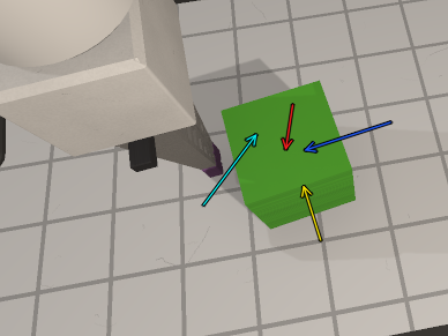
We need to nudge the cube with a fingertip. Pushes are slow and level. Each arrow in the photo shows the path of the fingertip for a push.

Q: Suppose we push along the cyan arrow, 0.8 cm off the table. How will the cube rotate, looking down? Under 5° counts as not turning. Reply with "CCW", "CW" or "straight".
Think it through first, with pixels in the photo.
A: The push goes from [203, 205] to [255, 135].
In the photo, it goes mostly up.
The center of mass is at [293, 159]. Projected to the push's height, it's at [299, 171].
The push's line passes left of the center of mass.
Pushing up, left of the center of mass, turns it clockwise.
Answer: CW
